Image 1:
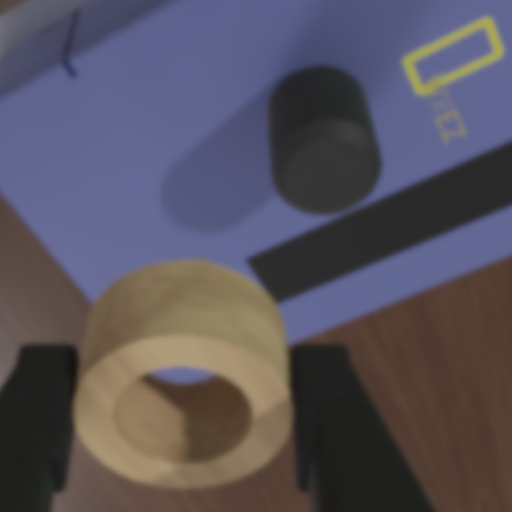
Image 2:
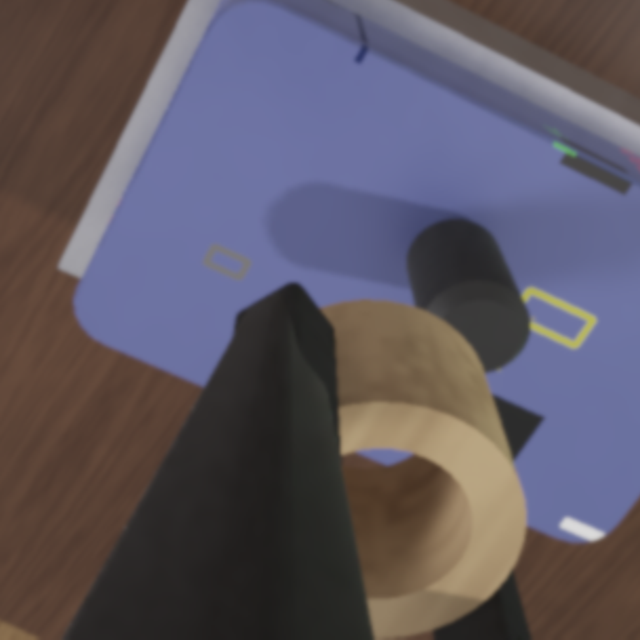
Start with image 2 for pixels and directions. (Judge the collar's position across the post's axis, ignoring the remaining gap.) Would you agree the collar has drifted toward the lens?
Yes

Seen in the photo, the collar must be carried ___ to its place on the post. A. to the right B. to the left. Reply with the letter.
A

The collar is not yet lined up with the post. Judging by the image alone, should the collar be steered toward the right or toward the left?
Toward the right

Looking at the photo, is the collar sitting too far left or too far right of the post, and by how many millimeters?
Too far left, 16.4 mm
